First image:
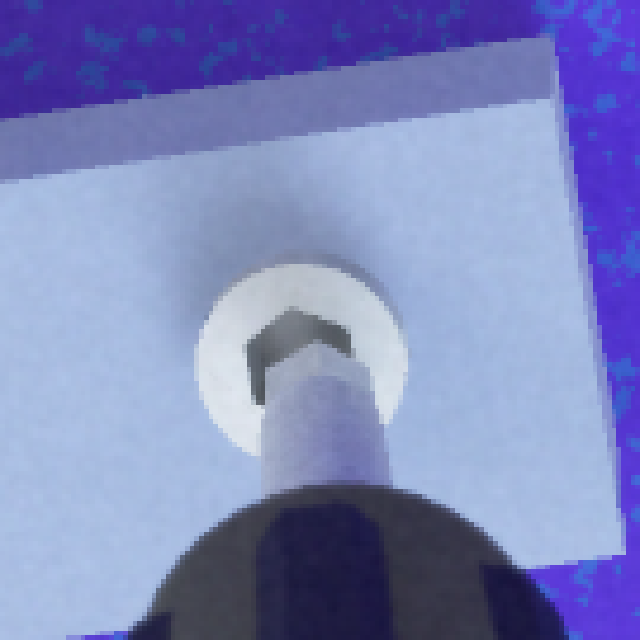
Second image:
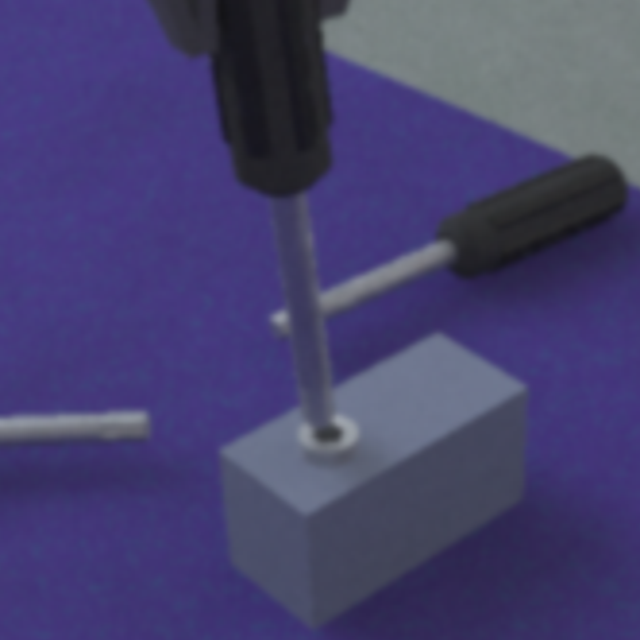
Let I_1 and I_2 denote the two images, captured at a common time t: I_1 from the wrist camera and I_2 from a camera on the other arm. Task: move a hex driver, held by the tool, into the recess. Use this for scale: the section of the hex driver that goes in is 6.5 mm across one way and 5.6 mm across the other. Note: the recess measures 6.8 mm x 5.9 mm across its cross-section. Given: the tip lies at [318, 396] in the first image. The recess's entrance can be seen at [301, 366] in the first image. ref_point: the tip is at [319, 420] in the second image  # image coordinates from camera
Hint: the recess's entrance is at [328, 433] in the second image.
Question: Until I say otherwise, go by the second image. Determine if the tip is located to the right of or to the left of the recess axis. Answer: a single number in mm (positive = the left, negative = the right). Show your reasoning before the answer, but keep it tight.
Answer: Tip at [319, 420], recess at [328, 433]
Gap along the axis ≈ 2.9 mm
Pushed straight in, it lands at [320, 432]
Its miss has a component of 7.8 px to the left
Scale that way ≈ 5.22 px/mm
Offset = 7.8 / 5.22 = 1.5 mm
So: 1.5
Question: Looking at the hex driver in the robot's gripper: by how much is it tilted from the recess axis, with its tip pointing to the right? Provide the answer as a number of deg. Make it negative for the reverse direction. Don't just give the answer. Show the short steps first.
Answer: Tip at [319, 420]
50 mm back along its center line: [287, 197]
If it were straight, that would be at [306, 189]
The difference has a component of 19.4 px to the left
At about 5.81 px/mm, that's 19.4 / 5.81 = 3.3 mm
Its tail end leans asin(3.3 / 50) = 4° that way, so its tip points to the right
So: 4
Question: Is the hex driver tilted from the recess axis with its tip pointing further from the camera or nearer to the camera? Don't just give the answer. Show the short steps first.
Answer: If it were straight, the hex driver would be seen about 53° from end-on
It's seen about 51° from end-on
Its tail end leans 53 - 51 = 2° nearer to the camera, so its tip points further from the camera
So: further
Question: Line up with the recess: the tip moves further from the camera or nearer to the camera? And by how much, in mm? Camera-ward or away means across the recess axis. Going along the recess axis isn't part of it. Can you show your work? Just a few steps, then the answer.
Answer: The second image: tip at [319, 420], recess at [328, 433]
The first image: tip at [318, 396], recess at [301, 366]
Let g be the gap along the axis, d the offset away from the second image's camera, and s the offset to the right in the second image
s ≈ -1.5 mm
In the second image it looks 2.6 mm out along the axis: 0.79 g + 0.61 d = 2.6
In the first image it looks 1.3 mm out along the axis: 0.21 g + 0.96 d - 0.2 s = 1.3
Solving: g = 3.0 mm, d = 0.4 mm
So: 0.4 mm nearer
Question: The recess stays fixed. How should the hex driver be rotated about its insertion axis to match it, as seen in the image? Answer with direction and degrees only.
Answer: counterclockwise 9 degrees
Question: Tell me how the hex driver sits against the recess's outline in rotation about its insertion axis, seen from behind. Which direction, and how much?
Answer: Clockwise, 9 degrees
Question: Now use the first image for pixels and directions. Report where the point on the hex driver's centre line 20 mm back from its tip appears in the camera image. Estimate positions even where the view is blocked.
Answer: [325, 480]
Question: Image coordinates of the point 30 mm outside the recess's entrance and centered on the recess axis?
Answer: [260, 494]
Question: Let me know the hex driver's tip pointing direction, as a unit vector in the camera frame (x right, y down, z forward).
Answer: [-0.08, -0.17, 0.98]
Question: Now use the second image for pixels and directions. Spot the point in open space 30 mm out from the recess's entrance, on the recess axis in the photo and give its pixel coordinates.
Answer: [321, 301]
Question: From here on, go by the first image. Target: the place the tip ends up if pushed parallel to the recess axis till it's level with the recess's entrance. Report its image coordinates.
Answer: [321, 385]
